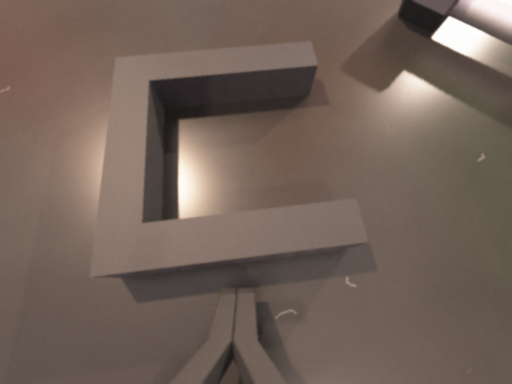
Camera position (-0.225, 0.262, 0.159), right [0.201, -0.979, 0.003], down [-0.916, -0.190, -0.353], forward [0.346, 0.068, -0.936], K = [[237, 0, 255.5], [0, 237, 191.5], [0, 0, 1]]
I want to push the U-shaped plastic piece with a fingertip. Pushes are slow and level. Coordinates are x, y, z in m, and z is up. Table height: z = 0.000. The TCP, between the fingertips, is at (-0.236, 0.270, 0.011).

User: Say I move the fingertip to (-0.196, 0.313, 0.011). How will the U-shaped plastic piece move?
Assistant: It slides, and turns clockwise by about 10° (seen from above).
